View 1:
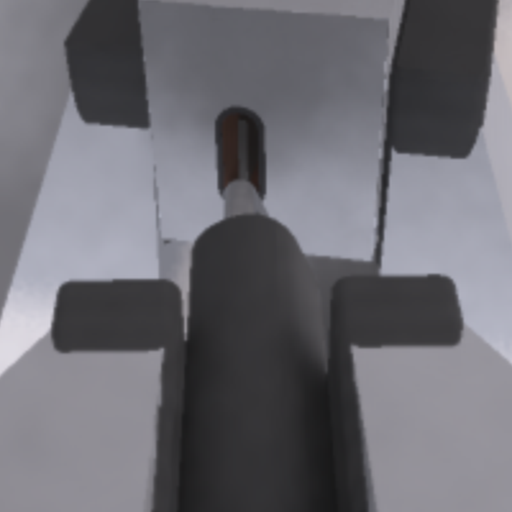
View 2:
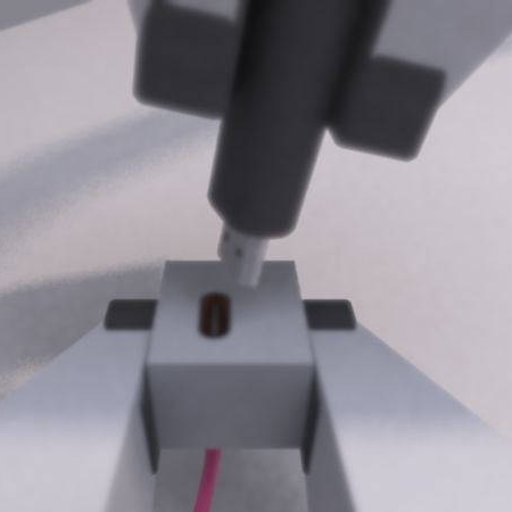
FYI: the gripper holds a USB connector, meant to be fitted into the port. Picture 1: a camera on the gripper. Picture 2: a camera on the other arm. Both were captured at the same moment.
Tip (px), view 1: (255, 220)
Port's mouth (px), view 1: (241, 159)
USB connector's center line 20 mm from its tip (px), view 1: (258, 389)
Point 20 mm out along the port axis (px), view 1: (185, 313)
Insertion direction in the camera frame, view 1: [0.19, -0.72, 0.66]
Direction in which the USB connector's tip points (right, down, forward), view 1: [-0.01, -0.71, 0.70]
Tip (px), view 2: (236, 269)
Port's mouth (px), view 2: (214, 314)
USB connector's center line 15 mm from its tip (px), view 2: (267, 141)
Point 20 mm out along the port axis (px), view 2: (211, 160)
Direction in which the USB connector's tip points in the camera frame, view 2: [-0.20, 0.76, 0.61]
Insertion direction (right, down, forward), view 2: [0.00, 0.76, 0.65]
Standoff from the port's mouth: 0.73 cm
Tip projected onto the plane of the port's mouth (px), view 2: (235, 317)
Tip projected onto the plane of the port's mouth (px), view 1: (272, 169)
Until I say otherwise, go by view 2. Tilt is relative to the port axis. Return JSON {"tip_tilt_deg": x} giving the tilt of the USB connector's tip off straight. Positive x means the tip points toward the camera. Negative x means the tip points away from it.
{"tip_tilt_deg": 2.0}
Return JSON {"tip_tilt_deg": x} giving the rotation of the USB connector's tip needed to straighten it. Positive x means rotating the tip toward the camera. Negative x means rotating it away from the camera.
{"tip_tilt_deg": -2.0}
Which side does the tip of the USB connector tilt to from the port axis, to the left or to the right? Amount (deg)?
11.7 deg left
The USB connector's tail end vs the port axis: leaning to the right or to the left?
Right
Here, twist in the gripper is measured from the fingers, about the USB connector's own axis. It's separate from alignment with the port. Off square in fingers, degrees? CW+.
-23.2°
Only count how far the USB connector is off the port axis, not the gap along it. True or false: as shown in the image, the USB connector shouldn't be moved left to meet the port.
False
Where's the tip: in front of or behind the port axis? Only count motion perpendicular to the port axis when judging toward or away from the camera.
In front
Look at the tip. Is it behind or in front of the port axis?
In front
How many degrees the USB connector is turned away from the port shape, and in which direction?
23.2° counterclockwise
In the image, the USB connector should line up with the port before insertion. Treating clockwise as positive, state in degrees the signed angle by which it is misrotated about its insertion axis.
-23.2°
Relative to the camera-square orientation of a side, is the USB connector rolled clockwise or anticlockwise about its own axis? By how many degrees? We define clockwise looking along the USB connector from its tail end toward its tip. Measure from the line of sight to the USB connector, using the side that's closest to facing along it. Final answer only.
30.9 deg anticlockwise
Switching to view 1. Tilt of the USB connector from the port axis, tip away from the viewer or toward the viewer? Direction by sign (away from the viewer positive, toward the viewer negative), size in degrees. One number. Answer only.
5.5
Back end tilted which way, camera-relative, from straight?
Toward the camera.
